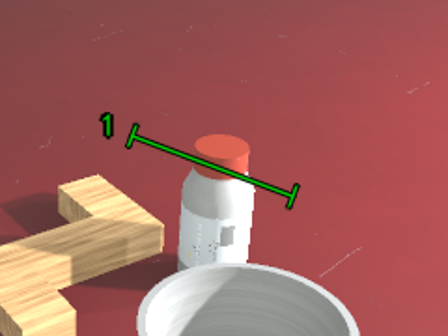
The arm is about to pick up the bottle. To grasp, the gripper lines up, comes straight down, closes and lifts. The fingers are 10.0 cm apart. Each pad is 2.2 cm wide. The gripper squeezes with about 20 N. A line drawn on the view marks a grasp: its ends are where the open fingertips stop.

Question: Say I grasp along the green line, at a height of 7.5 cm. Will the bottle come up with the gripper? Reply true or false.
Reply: true
